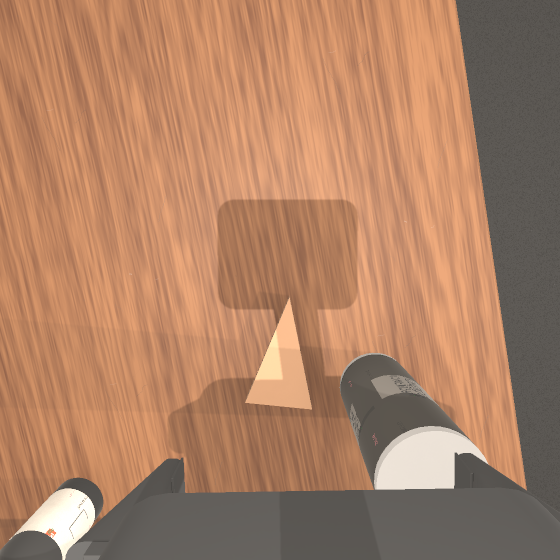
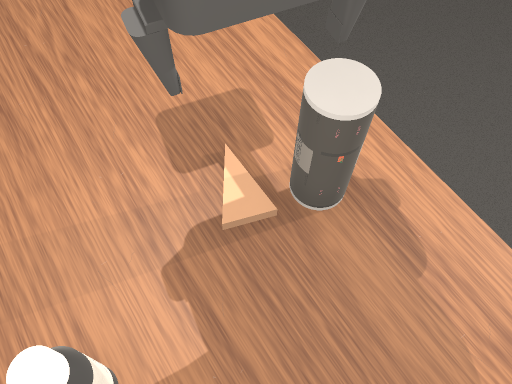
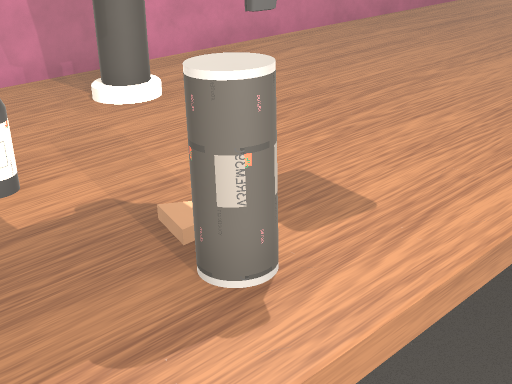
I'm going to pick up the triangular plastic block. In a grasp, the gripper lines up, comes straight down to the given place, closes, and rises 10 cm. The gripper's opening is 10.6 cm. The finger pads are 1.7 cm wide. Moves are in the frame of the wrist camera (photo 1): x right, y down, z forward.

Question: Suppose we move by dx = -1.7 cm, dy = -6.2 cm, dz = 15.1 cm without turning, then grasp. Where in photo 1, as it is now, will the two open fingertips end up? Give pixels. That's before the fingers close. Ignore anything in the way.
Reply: (207, 301) and (348, 297)

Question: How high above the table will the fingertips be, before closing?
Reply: 0.5 cm

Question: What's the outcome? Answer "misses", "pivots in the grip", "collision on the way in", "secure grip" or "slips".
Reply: secure grip
